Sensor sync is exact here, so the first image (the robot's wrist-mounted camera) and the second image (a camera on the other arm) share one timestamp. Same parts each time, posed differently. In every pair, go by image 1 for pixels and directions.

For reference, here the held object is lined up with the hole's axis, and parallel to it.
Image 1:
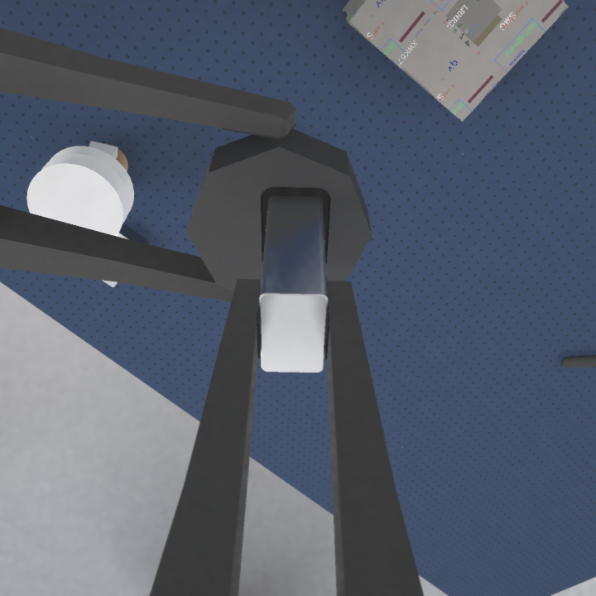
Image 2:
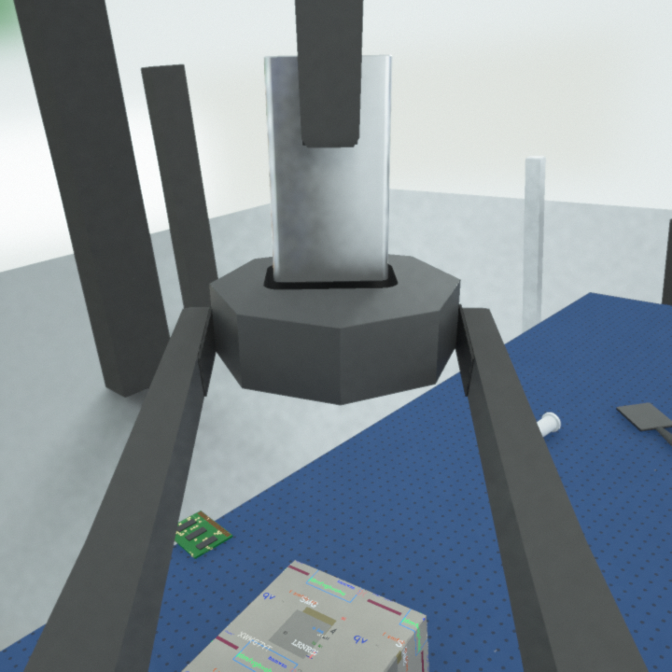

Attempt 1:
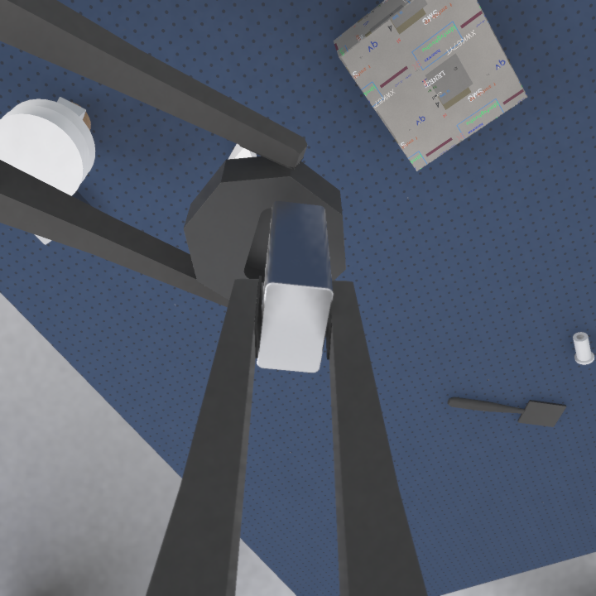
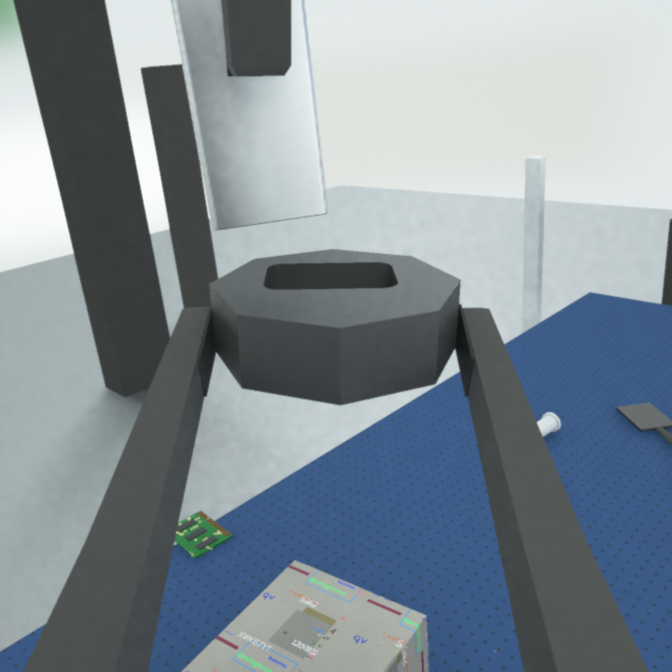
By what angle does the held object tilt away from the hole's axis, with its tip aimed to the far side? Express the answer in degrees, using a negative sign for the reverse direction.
6
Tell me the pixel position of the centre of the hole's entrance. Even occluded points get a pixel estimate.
(281, 250)

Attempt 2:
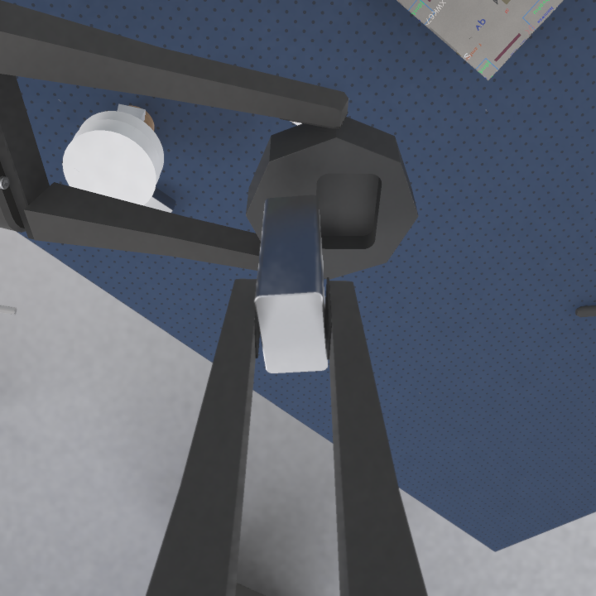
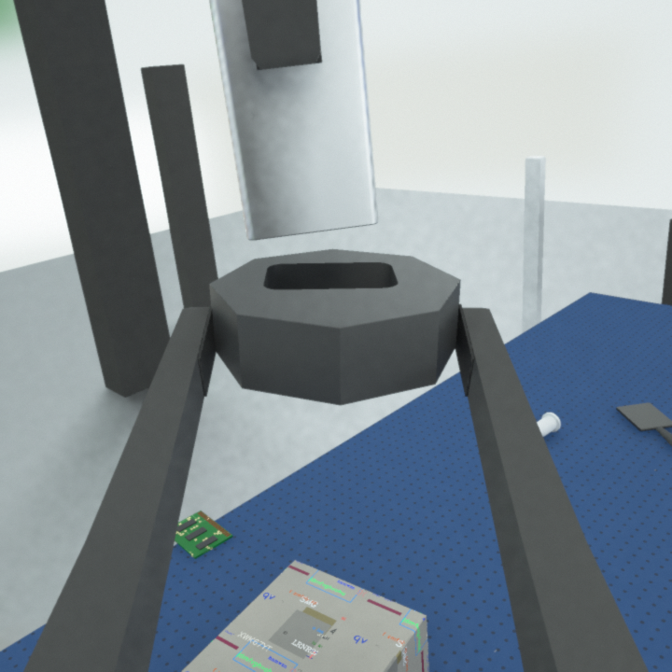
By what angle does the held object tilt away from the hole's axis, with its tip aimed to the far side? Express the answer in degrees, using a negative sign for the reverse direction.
6
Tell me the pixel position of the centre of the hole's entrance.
(347, 213)

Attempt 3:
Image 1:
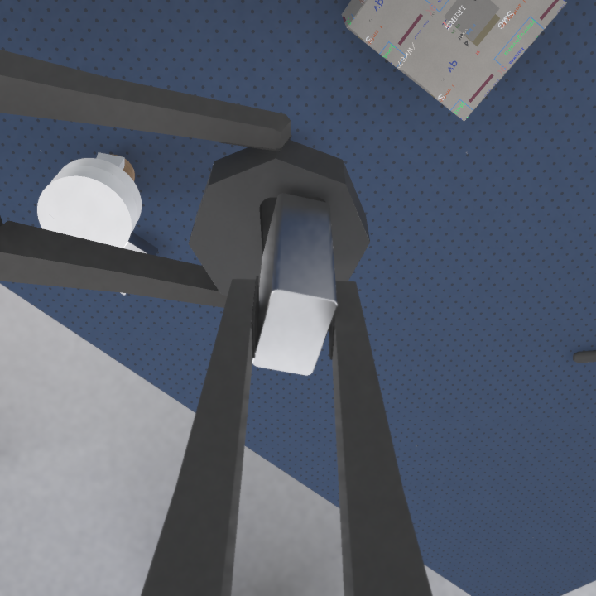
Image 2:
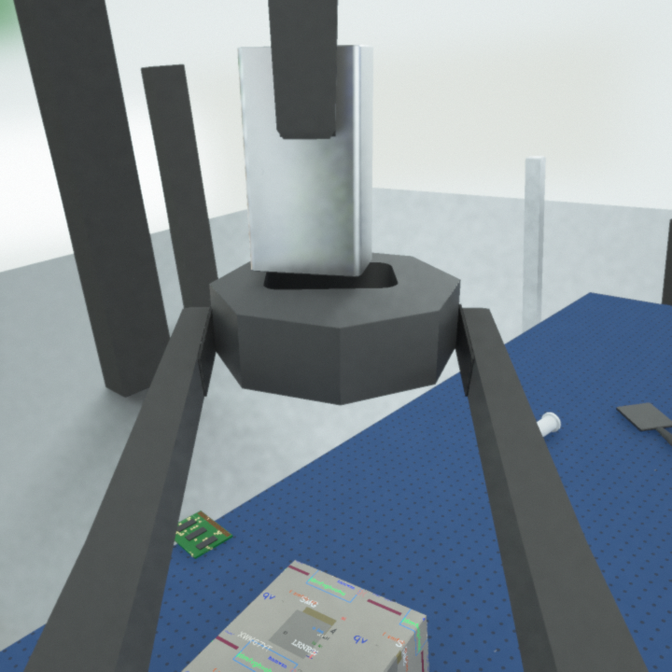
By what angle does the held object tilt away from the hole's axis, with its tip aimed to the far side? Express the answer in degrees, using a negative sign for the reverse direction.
0
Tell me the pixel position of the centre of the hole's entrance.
(294, 240)
